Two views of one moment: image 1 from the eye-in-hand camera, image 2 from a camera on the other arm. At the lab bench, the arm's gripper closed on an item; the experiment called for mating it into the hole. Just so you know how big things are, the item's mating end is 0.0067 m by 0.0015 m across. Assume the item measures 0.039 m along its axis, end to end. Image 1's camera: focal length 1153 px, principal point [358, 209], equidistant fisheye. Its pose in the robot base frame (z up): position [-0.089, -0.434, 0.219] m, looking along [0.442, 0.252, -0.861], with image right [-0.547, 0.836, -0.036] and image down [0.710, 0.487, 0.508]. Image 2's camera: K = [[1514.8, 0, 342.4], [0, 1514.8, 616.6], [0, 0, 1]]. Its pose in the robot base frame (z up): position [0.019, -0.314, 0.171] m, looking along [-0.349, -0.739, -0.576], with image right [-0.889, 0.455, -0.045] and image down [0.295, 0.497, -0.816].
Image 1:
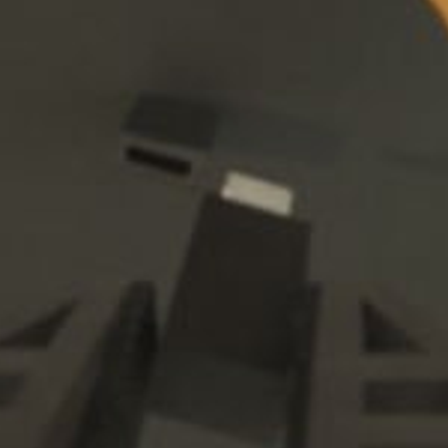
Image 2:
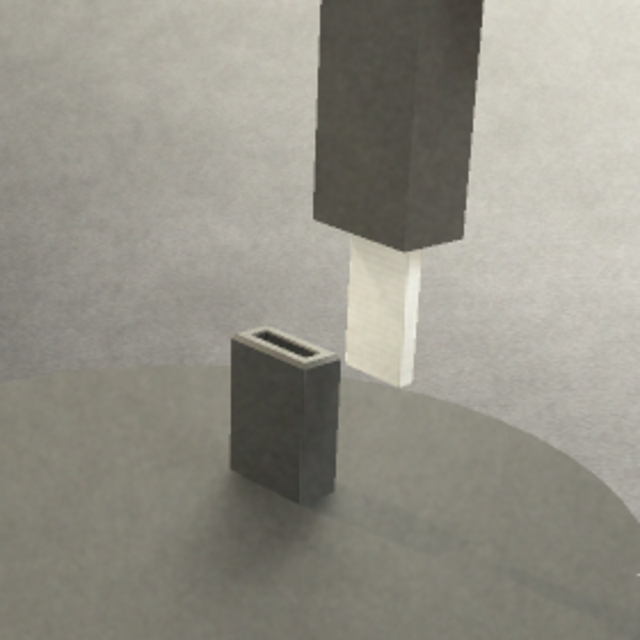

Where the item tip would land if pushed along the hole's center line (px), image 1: [259, 185]
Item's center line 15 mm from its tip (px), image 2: [389, 188]
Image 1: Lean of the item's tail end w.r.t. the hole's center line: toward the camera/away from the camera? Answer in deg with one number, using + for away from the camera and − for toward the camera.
0
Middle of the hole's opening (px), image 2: [285, 343]
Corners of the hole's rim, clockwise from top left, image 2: [252, 334], [266, 330], [320, 352], [305, 357]
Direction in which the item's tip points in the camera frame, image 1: [0.00, -0.40, 0.92]
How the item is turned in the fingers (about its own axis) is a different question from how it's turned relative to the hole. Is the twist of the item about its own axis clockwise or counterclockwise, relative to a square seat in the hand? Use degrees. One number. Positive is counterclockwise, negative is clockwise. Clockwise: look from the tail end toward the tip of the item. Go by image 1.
-19
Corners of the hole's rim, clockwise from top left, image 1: [128, 145], [192, 163], [188, 177], [124, 160]
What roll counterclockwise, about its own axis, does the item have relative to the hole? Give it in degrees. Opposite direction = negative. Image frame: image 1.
-2
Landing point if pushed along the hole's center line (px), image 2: [377, 379]
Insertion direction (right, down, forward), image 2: [-0.05, 0.86, 0.50]
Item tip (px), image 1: [259, 187]
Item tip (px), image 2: [378, 373]
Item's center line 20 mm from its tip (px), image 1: [241, 275]
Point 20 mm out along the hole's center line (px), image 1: [122, 244]
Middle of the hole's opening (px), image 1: [158, 161]
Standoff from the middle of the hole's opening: 0 mm
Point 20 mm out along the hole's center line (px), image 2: [292, 102]
